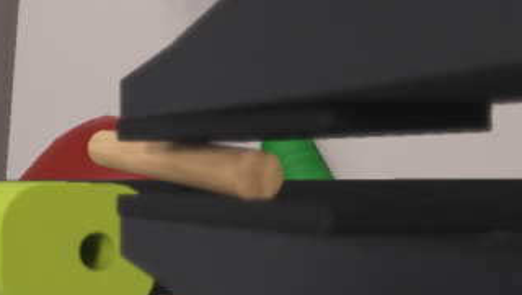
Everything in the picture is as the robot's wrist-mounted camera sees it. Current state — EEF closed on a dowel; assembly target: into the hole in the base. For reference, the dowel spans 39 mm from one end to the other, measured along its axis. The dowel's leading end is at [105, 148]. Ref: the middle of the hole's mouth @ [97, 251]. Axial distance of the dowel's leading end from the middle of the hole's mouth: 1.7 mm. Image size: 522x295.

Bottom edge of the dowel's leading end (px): [104, 165]
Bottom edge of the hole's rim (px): [95, 271]
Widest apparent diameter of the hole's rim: 39 px
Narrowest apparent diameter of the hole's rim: 36 px
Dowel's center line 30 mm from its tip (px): [211, 167]
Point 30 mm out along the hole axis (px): [234, 277]
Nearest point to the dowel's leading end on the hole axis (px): [103, 252]
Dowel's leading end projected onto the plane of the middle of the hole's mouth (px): [99, 148]
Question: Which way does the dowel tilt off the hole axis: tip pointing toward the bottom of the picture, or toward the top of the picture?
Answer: Up
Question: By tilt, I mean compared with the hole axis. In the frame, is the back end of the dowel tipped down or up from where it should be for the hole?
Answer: down
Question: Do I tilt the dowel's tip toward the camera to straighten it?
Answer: Yes.
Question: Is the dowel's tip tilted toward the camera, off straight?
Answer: No.
